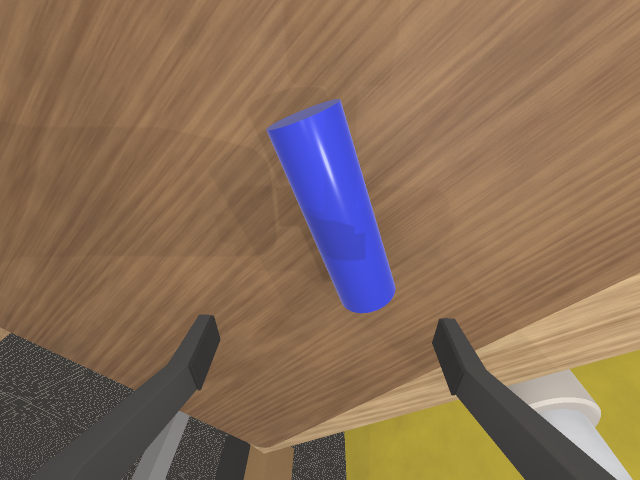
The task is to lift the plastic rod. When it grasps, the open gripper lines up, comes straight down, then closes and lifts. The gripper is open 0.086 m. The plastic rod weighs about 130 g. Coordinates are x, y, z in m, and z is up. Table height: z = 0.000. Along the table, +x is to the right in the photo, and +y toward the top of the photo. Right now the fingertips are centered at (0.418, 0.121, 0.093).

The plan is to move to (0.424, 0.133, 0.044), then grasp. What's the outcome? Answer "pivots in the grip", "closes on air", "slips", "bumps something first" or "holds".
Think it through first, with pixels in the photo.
Open fingertips: (256, 238) and (422, 239)
Their height above the table: 0.044 m
Way in: clear.
Between the pads: nothing. They close 0.005 m short of it.
Answer: closes on air

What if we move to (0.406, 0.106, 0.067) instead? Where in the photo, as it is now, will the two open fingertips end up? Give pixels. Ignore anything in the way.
(216, 307) and (387, 309)

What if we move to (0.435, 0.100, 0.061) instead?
(277, 307) and (440, 310)

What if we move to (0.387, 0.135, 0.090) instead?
(133, 295) and (358, 298)
